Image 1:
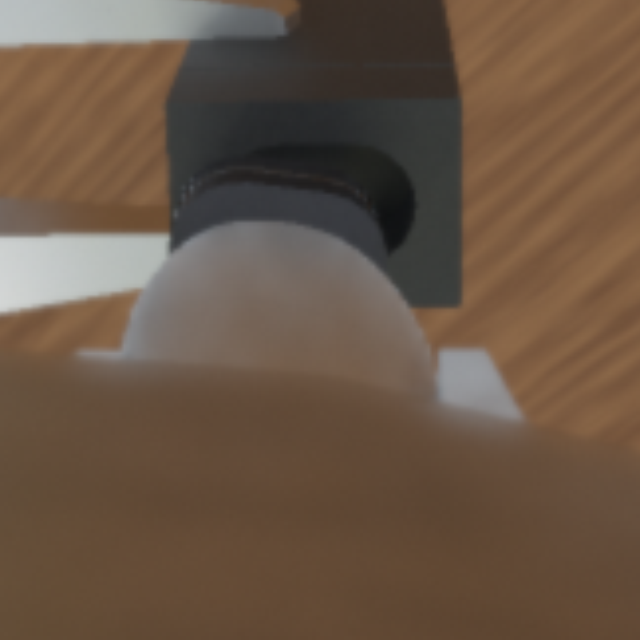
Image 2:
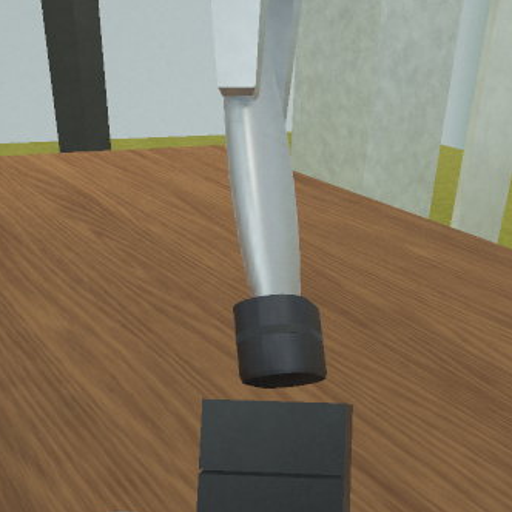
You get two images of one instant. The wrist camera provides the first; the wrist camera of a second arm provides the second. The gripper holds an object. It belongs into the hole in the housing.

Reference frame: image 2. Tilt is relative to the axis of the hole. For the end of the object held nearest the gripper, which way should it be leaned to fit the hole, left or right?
right
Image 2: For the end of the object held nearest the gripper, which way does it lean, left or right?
left
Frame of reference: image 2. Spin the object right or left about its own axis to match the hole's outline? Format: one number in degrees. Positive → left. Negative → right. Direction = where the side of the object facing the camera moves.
-10
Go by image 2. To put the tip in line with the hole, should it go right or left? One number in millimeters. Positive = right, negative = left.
0.5
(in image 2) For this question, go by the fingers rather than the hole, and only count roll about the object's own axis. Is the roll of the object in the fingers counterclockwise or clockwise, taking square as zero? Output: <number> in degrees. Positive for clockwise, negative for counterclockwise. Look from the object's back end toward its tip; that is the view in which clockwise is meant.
9
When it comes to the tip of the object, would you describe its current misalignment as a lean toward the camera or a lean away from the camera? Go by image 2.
Toward
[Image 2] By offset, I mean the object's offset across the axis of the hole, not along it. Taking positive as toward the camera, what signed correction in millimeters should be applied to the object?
-3.7 mm
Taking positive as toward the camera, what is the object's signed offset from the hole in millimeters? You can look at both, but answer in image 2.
+3.7 mm
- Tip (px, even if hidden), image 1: (276, 223)
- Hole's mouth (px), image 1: (316, 206)
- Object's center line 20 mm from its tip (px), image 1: (278, 279)
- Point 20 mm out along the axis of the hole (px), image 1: (308, 294)
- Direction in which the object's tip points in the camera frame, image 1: [-0.10, -0.06, 0.99]
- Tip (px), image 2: (285, 381)
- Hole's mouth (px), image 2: (287, 402)
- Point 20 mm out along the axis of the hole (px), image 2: (291, 293)
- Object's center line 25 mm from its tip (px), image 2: (270, 246)
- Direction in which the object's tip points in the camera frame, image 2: [0.12, 0.98, -0.17]
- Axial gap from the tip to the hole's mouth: 3.7 mm
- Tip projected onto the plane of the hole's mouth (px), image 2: (284, 402)
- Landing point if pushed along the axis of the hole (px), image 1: (279, 208)
